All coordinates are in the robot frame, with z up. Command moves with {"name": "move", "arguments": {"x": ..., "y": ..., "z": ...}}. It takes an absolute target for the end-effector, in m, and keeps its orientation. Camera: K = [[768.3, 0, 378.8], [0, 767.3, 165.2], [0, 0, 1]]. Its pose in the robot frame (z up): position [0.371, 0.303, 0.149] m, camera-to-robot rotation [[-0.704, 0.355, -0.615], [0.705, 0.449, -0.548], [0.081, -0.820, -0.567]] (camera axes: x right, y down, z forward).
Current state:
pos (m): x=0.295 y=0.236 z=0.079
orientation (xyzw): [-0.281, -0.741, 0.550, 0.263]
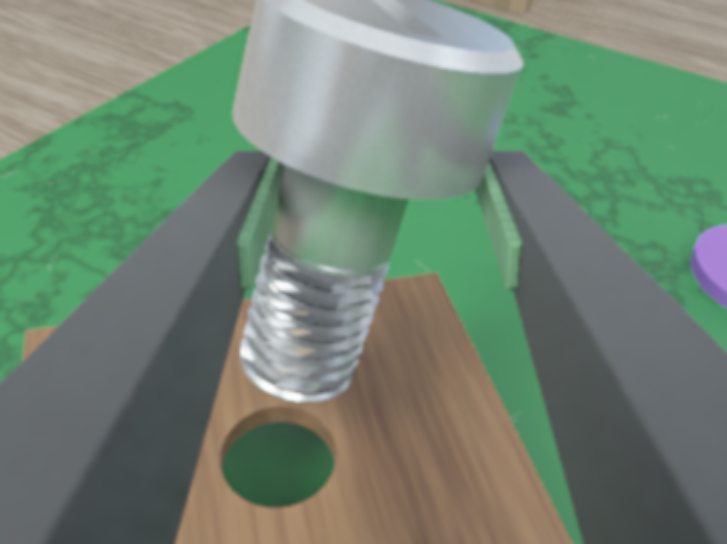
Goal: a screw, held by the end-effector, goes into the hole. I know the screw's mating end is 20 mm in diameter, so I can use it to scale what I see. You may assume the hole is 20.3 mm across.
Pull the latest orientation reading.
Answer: [-0.281, -0.741, 0.550, 0.263]
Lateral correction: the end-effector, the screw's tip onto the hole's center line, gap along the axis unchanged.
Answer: {"name": "move", "arguments": {"x": 0.300, "y": 0.238, "z": 0.079}}
